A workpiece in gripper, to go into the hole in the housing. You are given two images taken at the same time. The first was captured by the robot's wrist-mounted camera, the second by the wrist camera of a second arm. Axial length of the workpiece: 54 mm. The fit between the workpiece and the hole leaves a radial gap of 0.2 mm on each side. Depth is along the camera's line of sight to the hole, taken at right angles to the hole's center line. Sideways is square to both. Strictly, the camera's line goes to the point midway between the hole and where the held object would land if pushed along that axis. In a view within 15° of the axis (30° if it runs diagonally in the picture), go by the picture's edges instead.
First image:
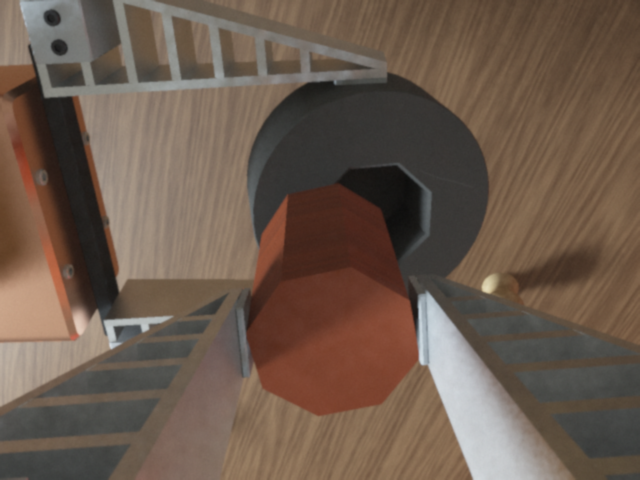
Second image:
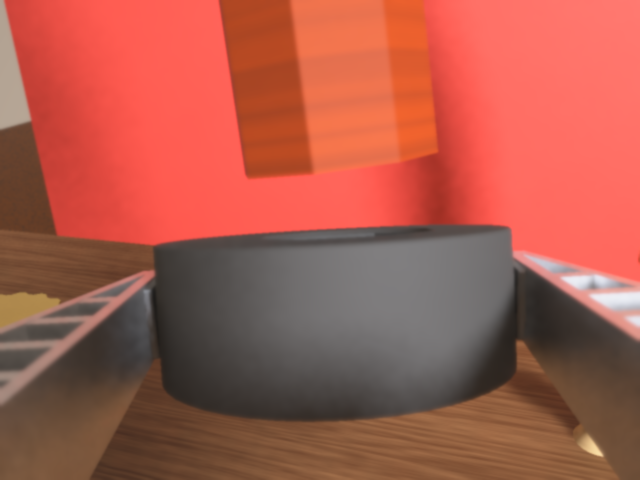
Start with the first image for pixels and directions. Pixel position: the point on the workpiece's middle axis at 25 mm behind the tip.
(329, 283)

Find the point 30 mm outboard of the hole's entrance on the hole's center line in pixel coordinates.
(399, 266)

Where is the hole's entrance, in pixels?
(373, 220)

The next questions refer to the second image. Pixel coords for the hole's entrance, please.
(345, 233)

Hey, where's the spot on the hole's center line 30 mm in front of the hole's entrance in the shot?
(338, 99)

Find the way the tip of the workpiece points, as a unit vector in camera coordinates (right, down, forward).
[0.13, 0.98, 0.18]

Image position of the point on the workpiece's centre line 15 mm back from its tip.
(327, 85)

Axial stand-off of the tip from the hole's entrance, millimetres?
14.4 mm

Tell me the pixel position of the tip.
(337, 163)

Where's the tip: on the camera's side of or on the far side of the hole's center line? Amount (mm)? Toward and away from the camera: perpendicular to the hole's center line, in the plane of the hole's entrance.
18.0 mm to the camera's side

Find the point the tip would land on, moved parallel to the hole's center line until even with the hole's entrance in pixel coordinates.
(341, 237)

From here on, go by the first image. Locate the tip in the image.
(326, 244)

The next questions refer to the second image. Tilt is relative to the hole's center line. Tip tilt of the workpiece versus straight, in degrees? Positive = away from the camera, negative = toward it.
+7.9°

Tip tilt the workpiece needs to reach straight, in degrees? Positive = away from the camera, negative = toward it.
-7.9°

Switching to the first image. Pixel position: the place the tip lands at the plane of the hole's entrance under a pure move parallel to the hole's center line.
(318, 223)

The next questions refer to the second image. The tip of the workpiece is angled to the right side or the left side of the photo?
It is angled to the right side.

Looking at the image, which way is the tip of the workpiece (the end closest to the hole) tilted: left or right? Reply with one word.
right

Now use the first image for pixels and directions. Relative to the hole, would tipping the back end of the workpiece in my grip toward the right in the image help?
Yes

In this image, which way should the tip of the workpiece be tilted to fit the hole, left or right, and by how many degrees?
Left, 5.8 degrees

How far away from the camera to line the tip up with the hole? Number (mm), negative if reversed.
7.4

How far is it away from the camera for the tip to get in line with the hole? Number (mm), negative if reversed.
7.4

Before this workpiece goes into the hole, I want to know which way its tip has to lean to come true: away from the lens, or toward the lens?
Toward the lens

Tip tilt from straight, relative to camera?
6.8° away from the camera.
